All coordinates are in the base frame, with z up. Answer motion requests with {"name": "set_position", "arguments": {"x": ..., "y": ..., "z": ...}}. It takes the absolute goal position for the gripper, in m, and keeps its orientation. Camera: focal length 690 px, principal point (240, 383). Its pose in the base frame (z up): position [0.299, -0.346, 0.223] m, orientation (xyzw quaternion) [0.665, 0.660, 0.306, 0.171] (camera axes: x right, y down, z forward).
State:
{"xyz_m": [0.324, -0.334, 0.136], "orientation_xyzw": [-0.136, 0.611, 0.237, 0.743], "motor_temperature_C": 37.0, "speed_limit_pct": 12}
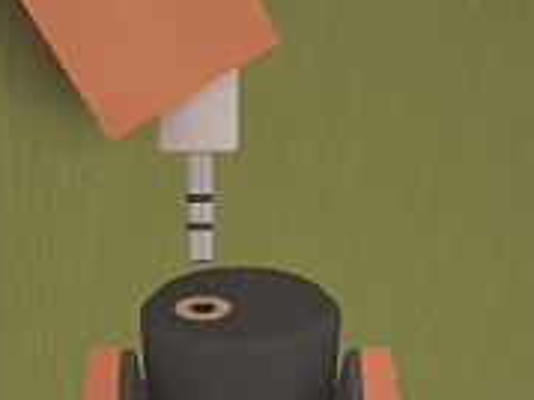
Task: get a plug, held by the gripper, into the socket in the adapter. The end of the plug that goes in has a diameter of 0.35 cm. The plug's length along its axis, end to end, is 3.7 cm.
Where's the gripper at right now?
[0.324, -0.334, 0.136]

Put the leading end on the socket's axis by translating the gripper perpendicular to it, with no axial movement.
{"name": "set_position", "arguments": {"x": 0.324, "y": -0.334, "z": 0.133}}

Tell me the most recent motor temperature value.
37.0 C

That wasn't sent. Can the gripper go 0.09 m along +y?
{"name": "set_position", "arguments": {"x": 0.324, "y": -0.244, "z": 0.136}}
